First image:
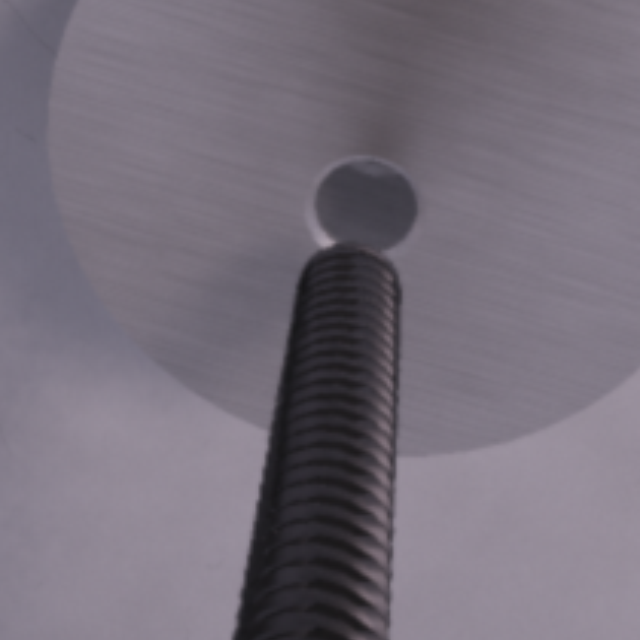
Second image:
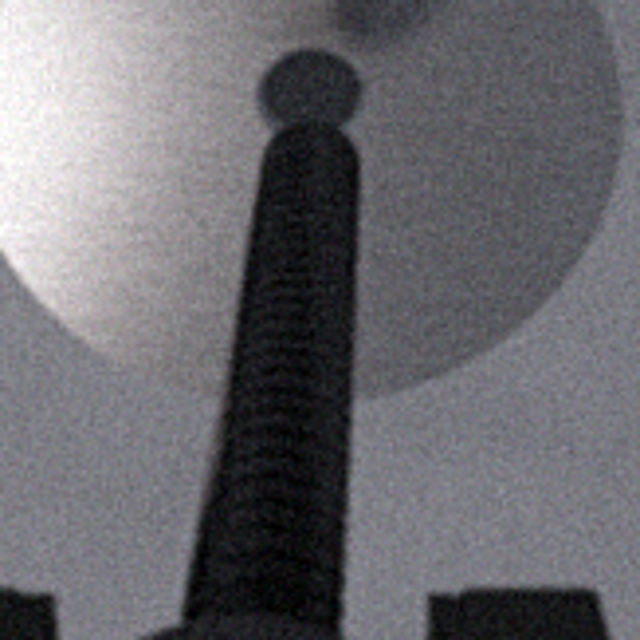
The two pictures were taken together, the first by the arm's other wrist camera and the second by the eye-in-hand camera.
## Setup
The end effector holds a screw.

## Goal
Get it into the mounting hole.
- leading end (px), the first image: [349, 285]
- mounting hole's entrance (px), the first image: [365, 211]
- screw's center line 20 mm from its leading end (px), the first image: [337, 402]
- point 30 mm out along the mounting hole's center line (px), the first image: [336, 355]
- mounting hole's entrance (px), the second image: [312, 97]
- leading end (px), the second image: [311, 162]
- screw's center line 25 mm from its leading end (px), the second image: [295, 314]
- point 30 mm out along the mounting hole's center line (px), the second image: [310, 253]
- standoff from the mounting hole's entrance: 15.4 mm
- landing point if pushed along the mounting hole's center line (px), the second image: [312, 90]
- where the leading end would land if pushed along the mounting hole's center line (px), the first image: [363, 218]

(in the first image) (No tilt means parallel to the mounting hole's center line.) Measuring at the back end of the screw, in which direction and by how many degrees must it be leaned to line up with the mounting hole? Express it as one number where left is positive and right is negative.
+3°

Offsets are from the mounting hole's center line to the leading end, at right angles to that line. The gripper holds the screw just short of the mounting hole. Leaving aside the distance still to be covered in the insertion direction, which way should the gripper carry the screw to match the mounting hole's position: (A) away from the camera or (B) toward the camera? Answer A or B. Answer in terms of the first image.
B

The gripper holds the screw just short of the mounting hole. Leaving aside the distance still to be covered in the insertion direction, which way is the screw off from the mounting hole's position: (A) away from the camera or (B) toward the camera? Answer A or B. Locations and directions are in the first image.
A

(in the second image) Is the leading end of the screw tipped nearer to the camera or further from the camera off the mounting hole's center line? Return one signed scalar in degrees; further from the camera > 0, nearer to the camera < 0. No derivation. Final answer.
+1

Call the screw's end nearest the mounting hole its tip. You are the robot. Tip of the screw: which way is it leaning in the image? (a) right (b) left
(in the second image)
a

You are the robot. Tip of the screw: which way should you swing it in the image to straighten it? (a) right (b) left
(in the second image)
b
